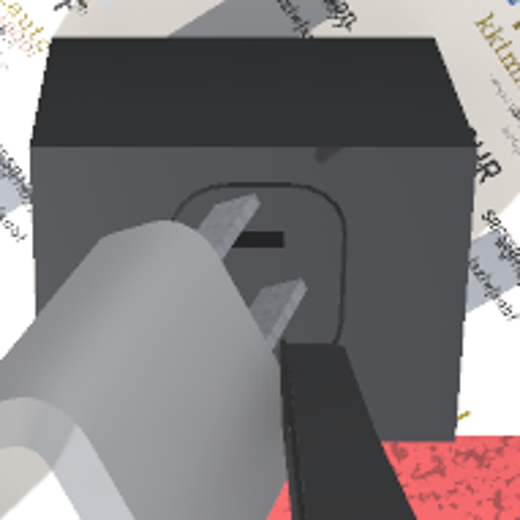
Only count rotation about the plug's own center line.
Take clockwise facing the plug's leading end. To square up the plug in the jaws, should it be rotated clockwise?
no
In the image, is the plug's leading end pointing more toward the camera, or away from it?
away
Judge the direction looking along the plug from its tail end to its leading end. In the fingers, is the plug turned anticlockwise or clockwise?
anticlockwise
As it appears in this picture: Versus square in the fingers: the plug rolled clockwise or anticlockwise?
anticlockwise
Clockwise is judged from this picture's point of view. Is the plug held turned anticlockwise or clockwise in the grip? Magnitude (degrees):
anticlockwise, 32°
